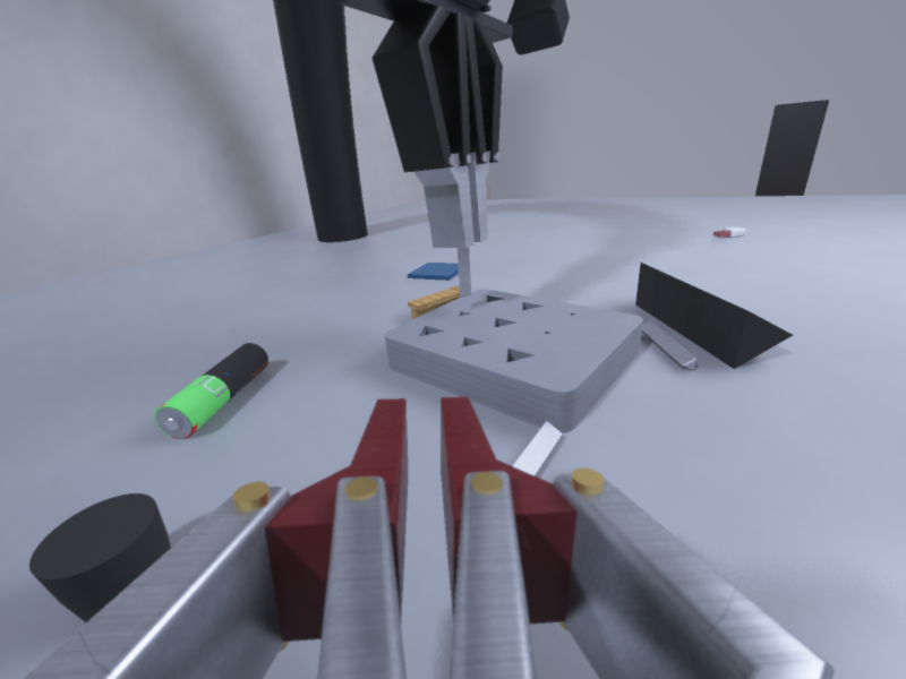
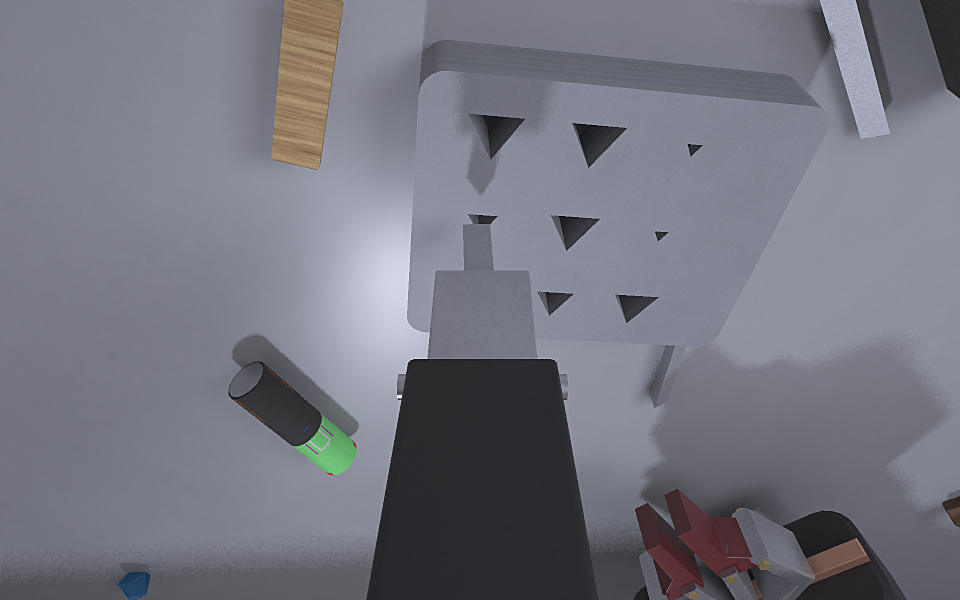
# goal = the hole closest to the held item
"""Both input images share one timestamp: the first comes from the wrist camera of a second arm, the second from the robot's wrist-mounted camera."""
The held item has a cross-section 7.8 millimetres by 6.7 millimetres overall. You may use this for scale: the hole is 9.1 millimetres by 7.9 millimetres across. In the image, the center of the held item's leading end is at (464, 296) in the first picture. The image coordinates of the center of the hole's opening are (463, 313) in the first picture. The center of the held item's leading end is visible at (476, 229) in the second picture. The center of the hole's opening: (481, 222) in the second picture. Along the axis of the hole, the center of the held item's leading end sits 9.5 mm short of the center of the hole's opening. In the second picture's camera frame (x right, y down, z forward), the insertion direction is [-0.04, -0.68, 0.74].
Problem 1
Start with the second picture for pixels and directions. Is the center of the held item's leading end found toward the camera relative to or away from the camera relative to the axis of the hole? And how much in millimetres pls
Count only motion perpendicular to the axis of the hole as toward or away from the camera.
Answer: toward, 4.6 mm
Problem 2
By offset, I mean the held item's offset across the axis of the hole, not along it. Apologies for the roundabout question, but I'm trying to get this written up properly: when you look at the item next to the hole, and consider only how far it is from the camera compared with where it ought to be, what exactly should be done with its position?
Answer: Move it farther from the camera
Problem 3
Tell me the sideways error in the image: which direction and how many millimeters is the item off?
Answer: Left, 1.7 mm
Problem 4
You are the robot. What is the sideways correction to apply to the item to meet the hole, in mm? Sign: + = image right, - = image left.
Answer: +1.7 mm
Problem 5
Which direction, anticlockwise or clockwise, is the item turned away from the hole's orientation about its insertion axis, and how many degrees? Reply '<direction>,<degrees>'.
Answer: anticlockwise,7
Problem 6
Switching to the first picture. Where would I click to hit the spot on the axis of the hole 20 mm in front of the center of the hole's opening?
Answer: (461, 282)
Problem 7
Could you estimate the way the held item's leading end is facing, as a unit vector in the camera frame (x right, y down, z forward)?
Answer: [0.06, 0.91, 0.41]
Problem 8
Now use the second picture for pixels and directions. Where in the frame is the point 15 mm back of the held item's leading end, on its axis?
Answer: (478, 262)
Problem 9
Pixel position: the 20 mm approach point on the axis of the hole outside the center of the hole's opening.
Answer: (484, 264)
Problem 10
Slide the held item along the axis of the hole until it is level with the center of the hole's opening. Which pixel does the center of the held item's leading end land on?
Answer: (475, 210)
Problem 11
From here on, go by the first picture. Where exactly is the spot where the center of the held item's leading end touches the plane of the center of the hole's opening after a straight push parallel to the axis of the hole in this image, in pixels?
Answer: (464, 310)
